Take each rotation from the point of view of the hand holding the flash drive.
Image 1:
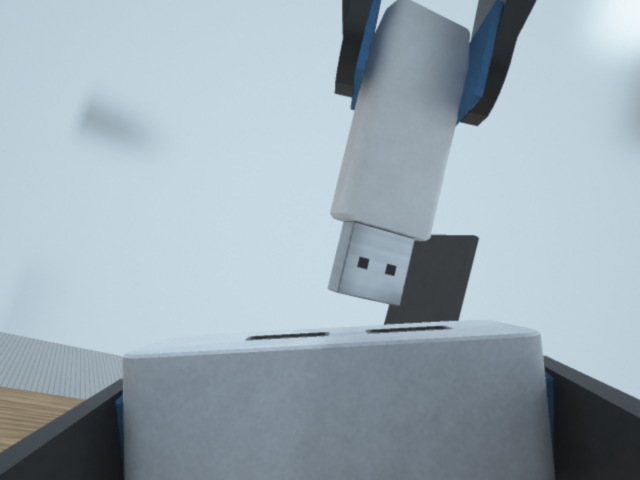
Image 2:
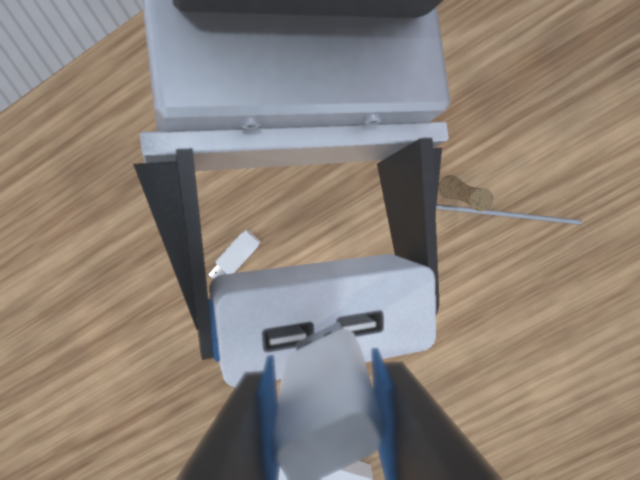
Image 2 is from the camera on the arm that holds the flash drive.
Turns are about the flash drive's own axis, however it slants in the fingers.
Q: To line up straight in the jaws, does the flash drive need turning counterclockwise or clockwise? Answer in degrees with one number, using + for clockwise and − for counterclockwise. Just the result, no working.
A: 23
